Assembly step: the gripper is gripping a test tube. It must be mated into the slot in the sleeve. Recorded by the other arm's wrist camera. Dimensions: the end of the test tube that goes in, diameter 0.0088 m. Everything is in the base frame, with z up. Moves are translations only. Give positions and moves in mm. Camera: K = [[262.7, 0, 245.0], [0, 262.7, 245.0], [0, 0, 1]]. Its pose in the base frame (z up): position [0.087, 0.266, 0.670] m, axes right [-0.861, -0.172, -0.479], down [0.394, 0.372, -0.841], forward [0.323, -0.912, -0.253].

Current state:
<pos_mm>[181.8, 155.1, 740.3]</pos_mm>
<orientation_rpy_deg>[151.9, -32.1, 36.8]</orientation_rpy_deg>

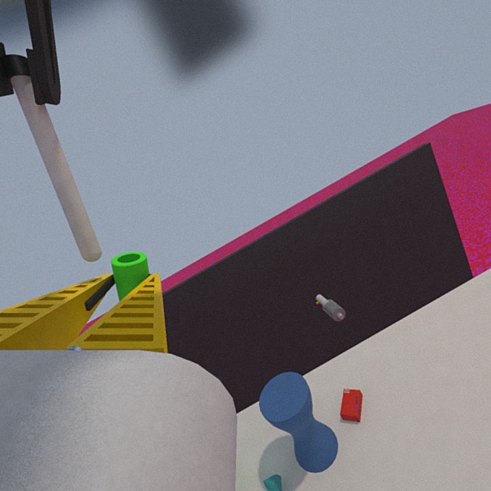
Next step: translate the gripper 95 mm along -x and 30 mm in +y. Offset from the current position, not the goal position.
[-95.0, 30.0, 0.0]
